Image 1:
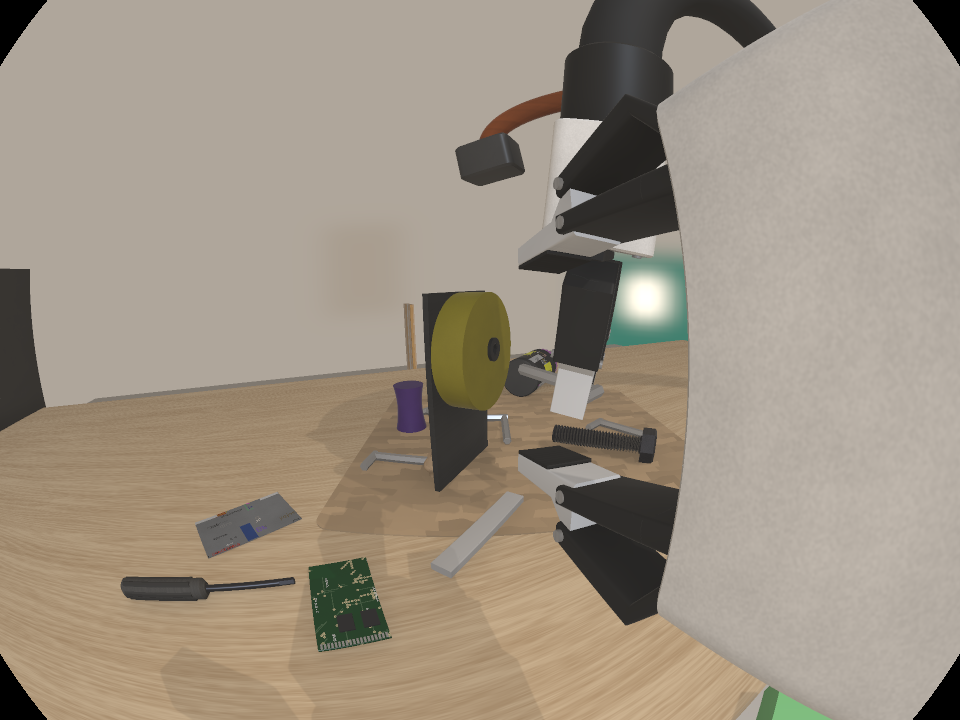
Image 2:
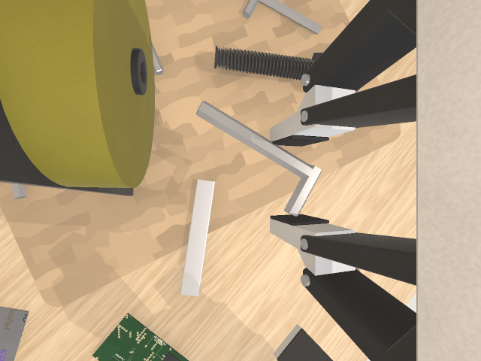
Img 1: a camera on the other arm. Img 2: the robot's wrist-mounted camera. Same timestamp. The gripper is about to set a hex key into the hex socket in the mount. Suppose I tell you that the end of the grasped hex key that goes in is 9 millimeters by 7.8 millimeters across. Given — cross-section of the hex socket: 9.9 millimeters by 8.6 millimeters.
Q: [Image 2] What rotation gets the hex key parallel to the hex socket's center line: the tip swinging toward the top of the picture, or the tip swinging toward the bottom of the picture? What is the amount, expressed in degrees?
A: down, 27 degrees
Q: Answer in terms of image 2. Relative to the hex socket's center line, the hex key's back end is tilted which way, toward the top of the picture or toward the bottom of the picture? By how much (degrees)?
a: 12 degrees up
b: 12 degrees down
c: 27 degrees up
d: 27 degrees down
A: d
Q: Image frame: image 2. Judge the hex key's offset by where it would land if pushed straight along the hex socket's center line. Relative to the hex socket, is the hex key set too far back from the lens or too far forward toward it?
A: Too far back from the lens, 7.3 mm.
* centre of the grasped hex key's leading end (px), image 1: (521, 368)
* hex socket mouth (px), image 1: (495, 349)
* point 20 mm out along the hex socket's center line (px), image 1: (517, 350)
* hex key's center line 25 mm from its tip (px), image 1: (544, 376)
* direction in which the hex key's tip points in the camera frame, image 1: [-0.60, -0.20, 0.78]
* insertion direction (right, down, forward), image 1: [-0.90, -0.07, 0.42]
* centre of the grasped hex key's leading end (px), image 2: (199, 107)
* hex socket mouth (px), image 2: (143, 72)
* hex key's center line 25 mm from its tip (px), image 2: (240, 131)
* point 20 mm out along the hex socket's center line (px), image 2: (186, 76)
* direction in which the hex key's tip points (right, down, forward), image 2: [-0.86, -0.49, -0.14]
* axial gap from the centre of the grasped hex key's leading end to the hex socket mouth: 26.7 mm
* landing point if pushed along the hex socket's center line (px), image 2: (147, 103)
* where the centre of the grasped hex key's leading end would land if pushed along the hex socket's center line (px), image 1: (491, 366)
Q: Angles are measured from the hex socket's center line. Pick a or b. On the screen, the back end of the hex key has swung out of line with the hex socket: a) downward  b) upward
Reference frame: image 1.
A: a
